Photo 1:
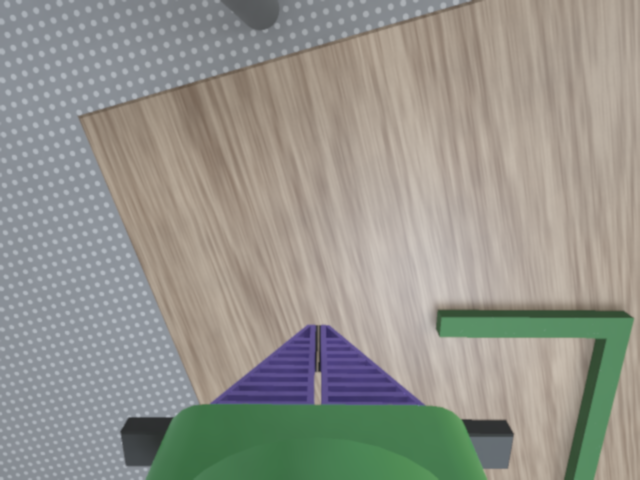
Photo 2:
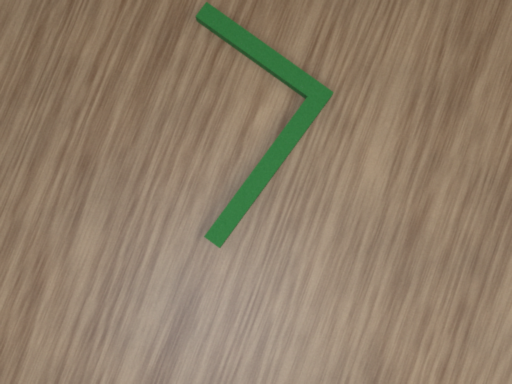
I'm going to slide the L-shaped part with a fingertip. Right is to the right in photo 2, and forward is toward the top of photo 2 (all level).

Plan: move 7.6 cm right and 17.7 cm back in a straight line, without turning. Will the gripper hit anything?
No.
